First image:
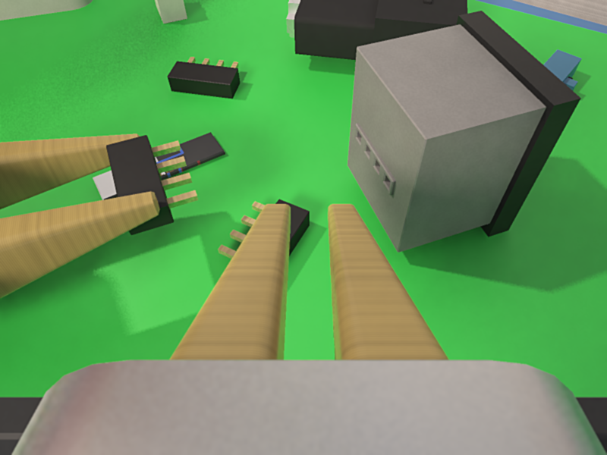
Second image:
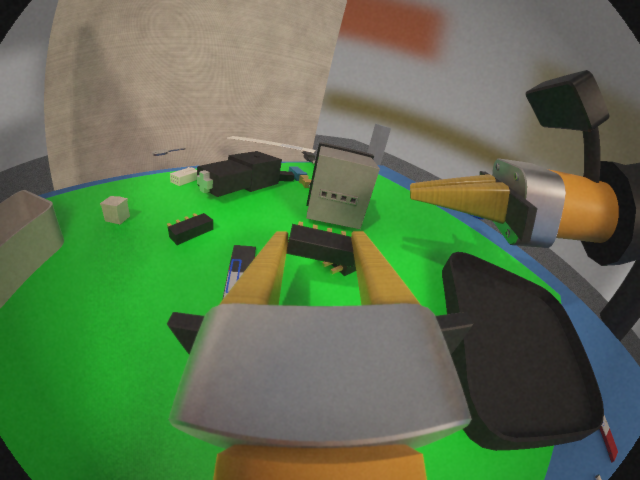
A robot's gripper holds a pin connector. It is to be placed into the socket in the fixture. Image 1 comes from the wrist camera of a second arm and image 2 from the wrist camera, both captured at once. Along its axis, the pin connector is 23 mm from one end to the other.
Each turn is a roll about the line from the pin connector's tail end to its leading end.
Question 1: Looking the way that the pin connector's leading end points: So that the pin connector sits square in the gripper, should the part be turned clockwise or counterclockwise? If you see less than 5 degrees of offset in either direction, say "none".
counterclockwise

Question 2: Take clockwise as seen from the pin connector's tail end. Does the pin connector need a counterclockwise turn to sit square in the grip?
yes

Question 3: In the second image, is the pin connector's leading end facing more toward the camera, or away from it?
away

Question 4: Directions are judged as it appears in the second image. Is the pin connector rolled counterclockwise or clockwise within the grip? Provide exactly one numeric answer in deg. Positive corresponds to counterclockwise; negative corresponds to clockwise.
-14
